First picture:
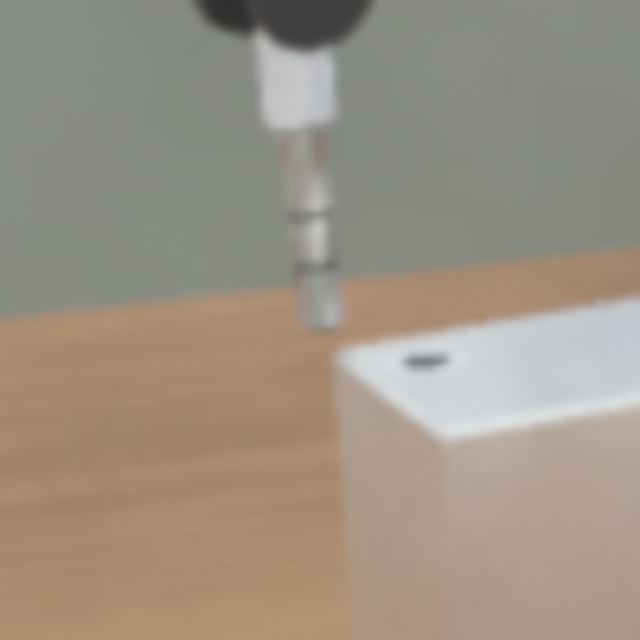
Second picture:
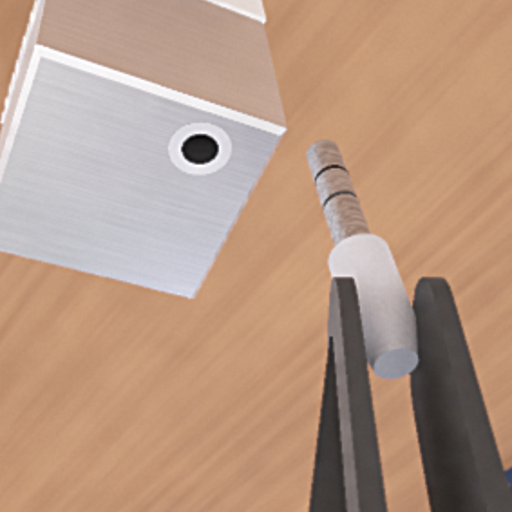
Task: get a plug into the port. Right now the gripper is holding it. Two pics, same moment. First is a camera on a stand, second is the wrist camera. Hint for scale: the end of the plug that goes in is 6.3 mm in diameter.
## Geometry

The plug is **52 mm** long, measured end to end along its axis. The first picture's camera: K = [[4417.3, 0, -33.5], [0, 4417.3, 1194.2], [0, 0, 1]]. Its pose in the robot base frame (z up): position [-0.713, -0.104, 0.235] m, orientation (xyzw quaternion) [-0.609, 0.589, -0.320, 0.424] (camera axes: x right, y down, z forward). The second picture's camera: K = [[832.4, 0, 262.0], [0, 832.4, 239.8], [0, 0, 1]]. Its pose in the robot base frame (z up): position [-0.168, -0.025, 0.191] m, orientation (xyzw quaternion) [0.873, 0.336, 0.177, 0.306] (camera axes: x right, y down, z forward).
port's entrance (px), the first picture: (425, 361)
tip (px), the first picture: (321, 329)
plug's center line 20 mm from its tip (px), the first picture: (307, 190)
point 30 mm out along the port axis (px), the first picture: (412, 147)
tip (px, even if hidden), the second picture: (321, 150)
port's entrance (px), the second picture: (200, 149)
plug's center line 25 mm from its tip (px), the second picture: (351, 237)
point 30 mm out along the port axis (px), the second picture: (208, 257)
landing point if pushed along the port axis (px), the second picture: (321, 147)
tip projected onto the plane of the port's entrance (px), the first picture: (322, 336)
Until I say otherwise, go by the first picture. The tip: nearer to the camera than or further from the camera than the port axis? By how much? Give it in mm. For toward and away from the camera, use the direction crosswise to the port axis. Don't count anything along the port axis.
17.7 mm further
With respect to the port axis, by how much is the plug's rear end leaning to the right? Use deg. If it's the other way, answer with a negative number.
-1
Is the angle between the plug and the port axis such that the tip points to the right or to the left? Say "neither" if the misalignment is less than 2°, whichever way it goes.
neither
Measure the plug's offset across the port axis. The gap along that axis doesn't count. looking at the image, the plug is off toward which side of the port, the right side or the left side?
the left side
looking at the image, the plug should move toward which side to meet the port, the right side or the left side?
the right side
